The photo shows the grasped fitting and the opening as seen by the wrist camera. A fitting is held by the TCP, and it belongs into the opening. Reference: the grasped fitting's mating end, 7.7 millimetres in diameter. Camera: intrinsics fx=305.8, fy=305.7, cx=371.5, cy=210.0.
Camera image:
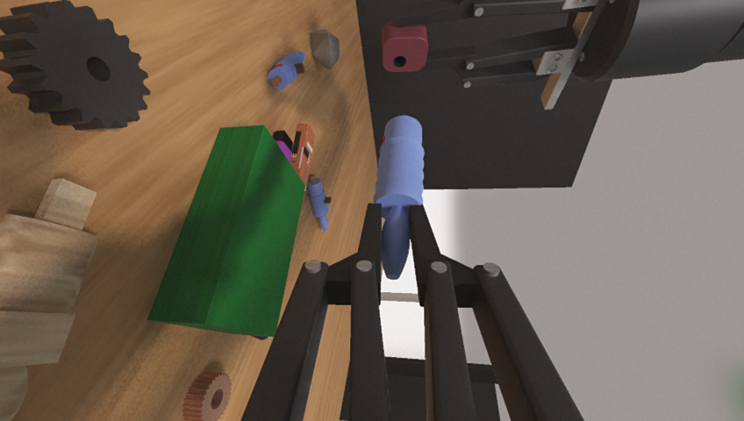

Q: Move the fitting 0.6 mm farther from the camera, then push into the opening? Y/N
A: No. Swing the fitting's tail end 5 deg right and 10 deg farther from the camera, pivoting on its tip. Then make that move, and guide it straight in.
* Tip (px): [404, 120]
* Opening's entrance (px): [399, 61]
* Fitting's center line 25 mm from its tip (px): [401, 152]
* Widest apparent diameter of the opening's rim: 13 px
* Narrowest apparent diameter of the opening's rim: 11 px
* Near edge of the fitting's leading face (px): [403, 114]
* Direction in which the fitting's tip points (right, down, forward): [0.11, -0.81, 0.58]
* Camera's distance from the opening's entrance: 20.9 cm
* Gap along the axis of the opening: 47.5 mm
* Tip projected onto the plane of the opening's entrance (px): [399, 60]
